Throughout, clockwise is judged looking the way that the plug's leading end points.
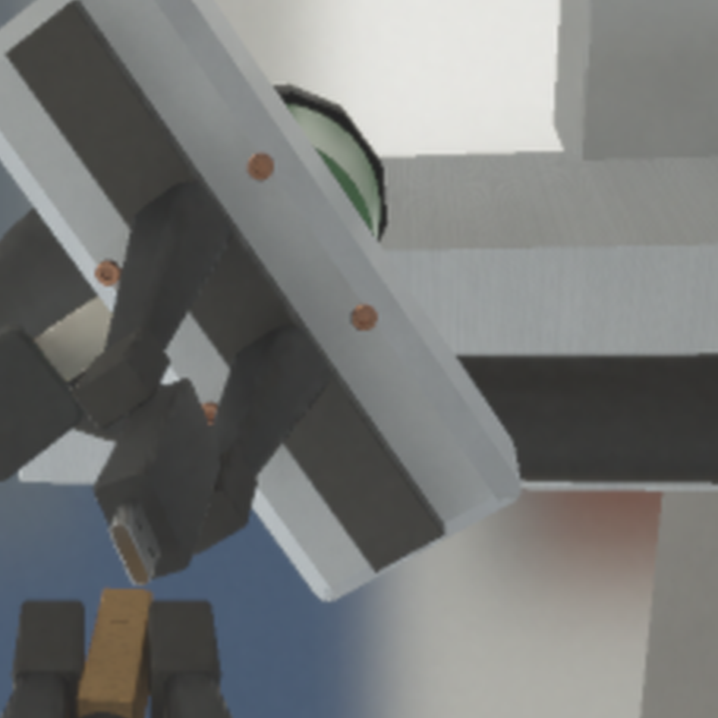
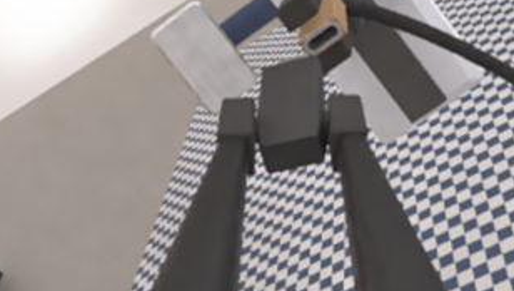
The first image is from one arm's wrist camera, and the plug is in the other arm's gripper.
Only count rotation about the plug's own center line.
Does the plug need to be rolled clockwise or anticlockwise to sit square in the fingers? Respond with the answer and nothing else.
clockwise
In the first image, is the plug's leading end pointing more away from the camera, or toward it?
toward
